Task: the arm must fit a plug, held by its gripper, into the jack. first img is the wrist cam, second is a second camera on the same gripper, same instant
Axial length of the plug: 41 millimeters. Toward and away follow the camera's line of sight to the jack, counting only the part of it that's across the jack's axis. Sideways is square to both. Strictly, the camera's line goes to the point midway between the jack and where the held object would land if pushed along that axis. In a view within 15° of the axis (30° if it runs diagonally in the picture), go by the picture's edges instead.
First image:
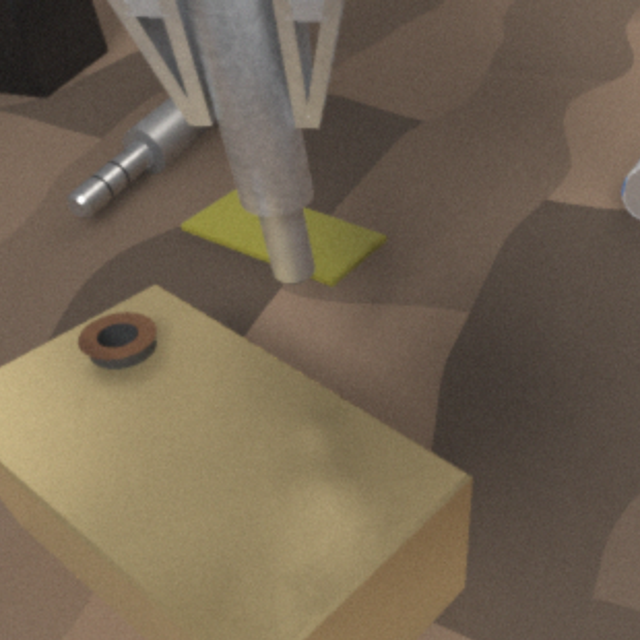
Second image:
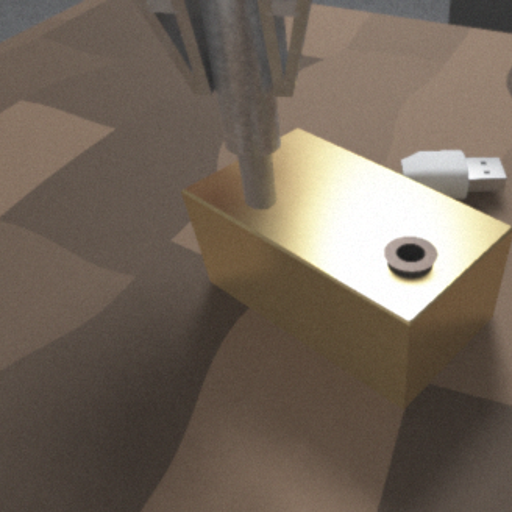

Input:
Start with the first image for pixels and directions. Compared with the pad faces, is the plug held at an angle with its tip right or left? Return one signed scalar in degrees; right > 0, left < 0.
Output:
3

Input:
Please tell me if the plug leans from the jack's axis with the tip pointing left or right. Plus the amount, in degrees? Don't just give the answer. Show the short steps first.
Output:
Tip at (295, 275)
30 mm back along its center line: (233, 11)
If it were straight, that would be at (249, 9)
The difference has a component of 16.2 px left
At about 10.2 px/mm, that's 16.2 / 10.2 = 1.6 mm
Its upper end leans asin(1.6 / 30) = 3° that way, so its tip points right
Answer: 3 degrees right

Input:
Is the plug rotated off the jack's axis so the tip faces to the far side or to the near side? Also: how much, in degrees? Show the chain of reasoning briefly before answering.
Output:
If it were straight, the plug would be seen about 57° from end-on
It's seen about 57° from end-on
Its upper end leans 57 - 57 = 0°
Answer: 0 degrees
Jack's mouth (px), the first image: (117, 335)
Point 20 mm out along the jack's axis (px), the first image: (59, 200)
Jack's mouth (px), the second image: (410, 253)
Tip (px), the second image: (261, 204)
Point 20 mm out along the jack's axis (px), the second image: (416, 154)
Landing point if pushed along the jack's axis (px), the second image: (270, 250)
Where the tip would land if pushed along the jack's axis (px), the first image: (306, 338)

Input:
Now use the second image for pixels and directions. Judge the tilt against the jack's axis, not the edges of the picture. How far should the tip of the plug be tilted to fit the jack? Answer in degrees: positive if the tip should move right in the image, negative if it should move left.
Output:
+3°

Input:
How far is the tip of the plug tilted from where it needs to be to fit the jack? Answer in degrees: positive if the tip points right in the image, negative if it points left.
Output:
-3°
